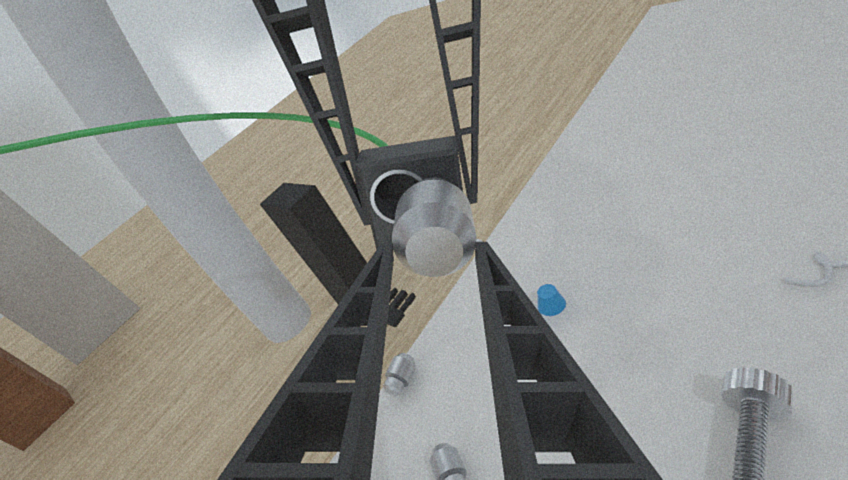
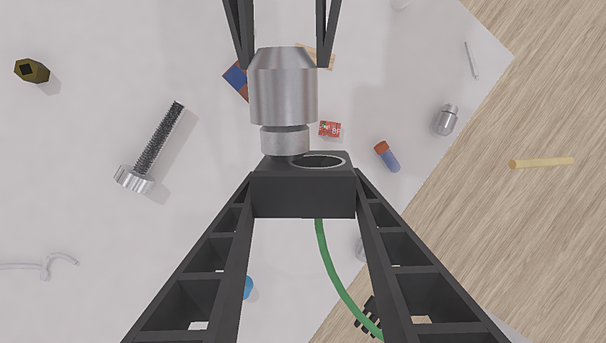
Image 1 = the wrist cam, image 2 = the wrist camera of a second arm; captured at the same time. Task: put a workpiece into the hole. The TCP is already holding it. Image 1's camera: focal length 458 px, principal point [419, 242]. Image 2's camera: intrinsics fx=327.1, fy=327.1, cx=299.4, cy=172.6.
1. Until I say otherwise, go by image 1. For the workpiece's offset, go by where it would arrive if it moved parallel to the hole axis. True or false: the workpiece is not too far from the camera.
True
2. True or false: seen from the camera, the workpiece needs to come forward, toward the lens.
False
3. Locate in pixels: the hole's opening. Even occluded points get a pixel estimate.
[399, 197]
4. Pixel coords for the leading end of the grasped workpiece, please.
[433, 199]
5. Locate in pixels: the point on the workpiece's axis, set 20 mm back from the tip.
[433, 223]
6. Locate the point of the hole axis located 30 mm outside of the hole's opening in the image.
[394, 237]
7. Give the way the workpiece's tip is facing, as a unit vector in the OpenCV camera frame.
[0.02, -0.47, 0.88]
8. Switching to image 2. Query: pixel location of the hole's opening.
[316, 161]
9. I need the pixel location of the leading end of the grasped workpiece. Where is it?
[285, 156]
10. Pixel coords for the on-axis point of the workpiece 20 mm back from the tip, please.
[283, 104]
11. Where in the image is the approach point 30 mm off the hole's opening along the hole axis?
[316, 79]
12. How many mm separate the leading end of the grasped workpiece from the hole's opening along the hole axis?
1 mm
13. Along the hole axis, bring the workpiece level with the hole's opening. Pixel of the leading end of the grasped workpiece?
[285, 160]
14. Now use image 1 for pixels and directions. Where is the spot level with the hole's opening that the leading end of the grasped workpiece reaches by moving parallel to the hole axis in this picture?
[433, 197]
